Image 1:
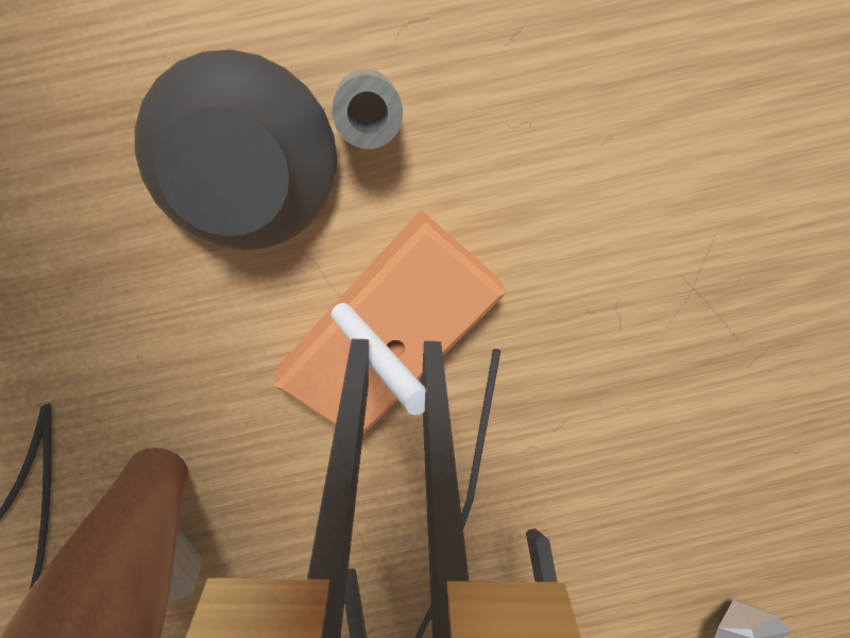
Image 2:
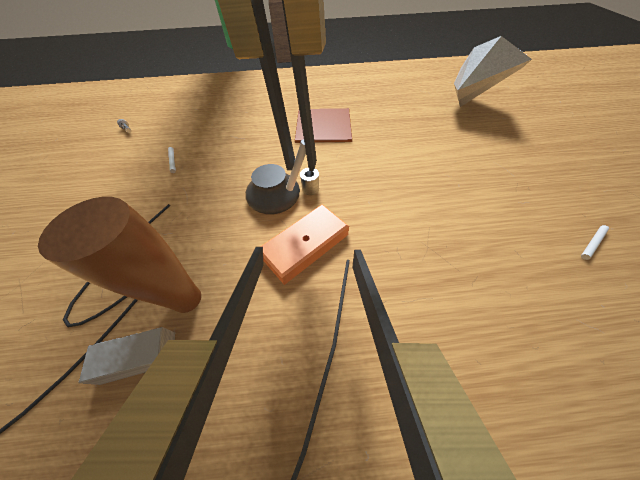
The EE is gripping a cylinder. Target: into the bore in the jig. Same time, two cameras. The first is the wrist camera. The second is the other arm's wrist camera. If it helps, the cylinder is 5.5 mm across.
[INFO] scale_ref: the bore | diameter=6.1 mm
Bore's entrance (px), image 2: (306, 238)
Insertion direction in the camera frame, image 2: [0.03, 0.56, 0.83]
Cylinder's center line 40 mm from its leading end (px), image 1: (412, 395)
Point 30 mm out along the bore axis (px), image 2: (302, 214)
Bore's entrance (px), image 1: (395, 348)
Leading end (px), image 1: (341, 313)
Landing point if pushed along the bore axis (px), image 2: (293, 212)

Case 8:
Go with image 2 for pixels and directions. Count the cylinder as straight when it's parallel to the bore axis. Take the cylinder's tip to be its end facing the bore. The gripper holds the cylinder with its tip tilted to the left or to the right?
The tip is tilted to the left.

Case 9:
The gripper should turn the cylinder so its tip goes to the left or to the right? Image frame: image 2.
So the tip goes to the right.
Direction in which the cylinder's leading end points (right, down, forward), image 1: [-0.45, -0.40, 0.80]

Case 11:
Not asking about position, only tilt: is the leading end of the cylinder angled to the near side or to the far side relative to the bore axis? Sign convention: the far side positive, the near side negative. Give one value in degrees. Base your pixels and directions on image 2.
6

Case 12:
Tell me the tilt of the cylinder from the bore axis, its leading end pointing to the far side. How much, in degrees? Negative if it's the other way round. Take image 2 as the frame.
6
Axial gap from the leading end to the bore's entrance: 28.3 mm

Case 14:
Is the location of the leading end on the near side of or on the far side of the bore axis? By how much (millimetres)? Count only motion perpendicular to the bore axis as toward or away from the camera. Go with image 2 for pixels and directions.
Far side, 29.2 mm

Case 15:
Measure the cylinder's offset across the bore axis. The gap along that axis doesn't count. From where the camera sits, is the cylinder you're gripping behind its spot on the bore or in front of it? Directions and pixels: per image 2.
Behind
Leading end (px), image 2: (289, 188)
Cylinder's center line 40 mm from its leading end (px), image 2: (304, 146)
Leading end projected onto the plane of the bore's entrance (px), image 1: (343, 270)

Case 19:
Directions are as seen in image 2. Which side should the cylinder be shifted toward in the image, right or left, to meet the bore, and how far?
Right, 6.6 mm

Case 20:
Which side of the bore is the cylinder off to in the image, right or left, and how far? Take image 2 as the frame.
Left, 6.6 mm

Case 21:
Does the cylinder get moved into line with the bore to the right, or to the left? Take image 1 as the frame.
right

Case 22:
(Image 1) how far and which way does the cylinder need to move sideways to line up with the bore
14.1 mm right
